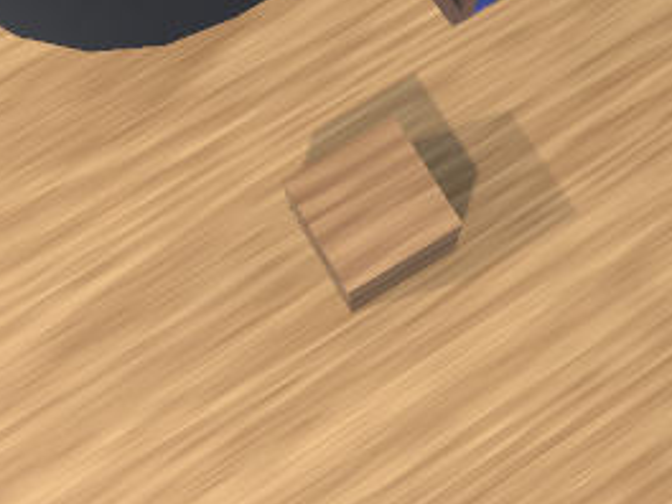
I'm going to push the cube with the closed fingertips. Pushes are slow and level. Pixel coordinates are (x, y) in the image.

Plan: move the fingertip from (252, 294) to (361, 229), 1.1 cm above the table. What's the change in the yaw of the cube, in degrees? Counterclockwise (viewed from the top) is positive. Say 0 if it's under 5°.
0
